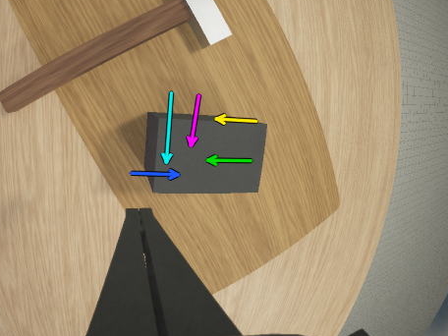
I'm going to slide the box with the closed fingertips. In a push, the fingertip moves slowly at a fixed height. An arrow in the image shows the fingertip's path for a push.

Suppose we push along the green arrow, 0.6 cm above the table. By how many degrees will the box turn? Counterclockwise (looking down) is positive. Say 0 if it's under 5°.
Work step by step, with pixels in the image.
The push goes from [250, 160] to [207, 160].
In the image, it goes mostly left.
The center of mass is at [199, 148]. Projected to the push's height, it's at [189, 142].
The push's line passes below the center of mass.
Pushing left, below the center of mass, turns it clockwise.
Answer: -11
